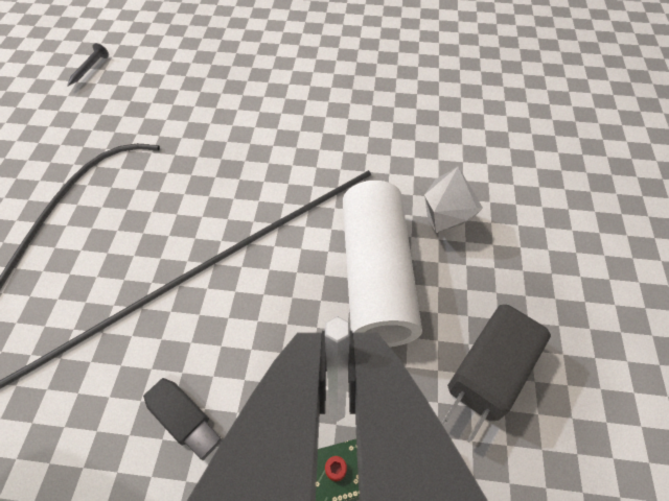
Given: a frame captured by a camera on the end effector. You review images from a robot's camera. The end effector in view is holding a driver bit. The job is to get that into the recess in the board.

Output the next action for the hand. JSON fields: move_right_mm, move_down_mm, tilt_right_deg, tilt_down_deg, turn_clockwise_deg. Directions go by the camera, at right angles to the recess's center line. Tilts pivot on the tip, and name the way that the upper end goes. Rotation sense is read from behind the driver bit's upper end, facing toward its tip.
{"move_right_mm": -0.6, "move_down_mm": 2.1, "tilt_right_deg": 0, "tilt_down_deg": 0, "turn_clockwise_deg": -14}
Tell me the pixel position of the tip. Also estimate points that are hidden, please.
(337, 412)
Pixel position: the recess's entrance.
(335, 467)
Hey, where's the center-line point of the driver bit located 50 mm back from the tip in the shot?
(337, 338)
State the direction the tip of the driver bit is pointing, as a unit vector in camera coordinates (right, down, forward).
[0.00, 0.53, 0.85]
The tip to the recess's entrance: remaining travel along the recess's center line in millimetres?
Can't tell exactly from nearly end-on: roughly 71 to 92 mm. A look from the side would settle it.
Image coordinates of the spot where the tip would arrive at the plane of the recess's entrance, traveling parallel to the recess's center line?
(337, 462)
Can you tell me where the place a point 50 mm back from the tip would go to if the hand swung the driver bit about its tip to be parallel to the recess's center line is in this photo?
(337, 338)
